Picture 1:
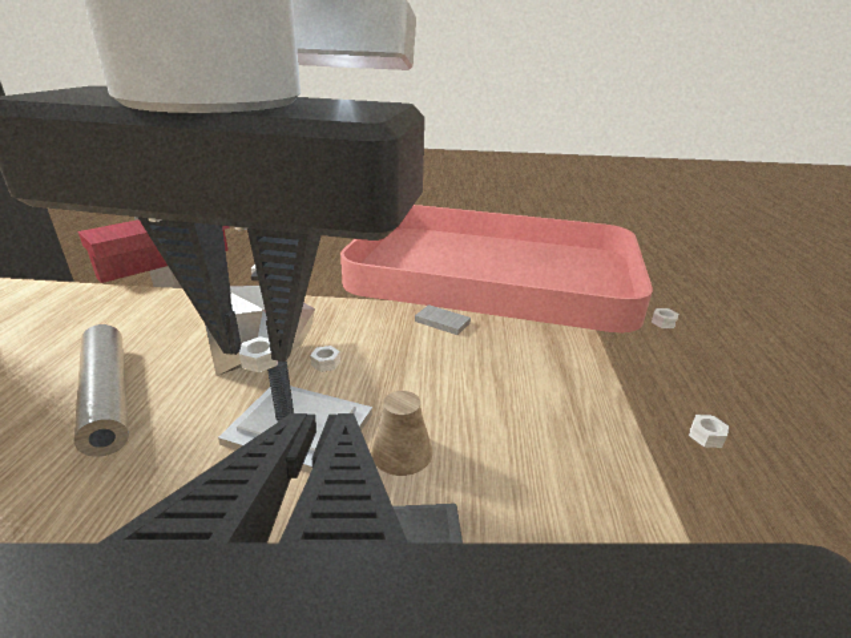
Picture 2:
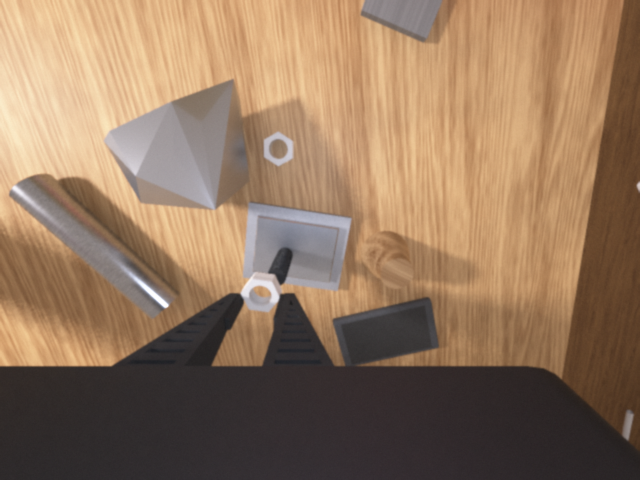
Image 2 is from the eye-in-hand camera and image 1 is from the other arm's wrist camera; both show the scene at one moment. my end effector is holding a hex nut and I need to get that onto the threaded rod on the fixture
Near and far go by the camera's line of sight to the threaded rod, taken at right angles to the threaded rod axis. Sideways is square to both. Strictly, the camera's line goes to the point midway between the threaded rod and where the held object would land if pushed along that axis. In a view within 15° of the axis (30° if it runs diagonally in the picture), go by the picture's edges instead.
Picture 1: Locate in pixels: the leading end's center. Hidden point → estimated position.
[260, 361]
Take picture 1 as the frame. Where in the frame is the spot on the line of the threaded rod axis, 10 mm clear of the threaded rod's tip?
[274, 345]
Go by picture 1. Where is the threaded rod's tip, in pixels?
[276, 362]
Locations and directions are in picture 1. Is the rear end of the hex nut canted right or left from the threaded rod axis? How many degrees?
0 degrees
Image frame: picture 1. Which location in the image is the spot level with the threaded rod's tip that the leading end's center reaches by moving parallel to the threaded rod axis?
[261, 365]
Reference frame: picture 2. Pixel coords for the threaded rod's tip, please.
[276, 277]
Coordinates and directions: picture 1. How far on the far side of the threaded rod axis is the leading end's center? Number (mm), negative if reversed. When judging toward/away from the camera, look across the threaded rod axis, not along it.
-0.6
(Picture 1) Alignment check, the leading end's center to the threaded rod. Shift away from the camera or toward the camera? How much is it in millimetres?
away, 0.6 mm
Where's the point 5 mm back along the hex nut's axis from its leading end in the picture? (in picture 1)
[259, 353]
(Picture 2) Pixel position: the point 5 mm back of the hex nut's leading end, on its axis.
[261, 292]
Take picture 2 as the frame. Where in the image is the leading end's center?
[263, 287]
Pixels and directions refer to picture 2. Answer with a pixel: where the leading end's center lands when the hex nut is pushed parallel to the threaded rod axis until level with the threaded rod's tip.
[264, 285]
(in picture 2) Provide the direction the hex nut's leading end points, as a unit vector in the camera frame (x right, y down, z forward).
[0.00, -0.29, 0.96]
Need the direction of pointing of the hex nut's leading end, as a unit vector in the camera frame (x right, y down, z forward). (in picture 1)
[-0.03, 0.86, 0.51]
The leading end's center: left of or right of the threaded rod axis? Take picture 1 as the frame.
left
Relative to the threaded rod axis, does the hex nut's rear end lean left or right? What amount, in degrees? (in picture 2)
right, 1 degree
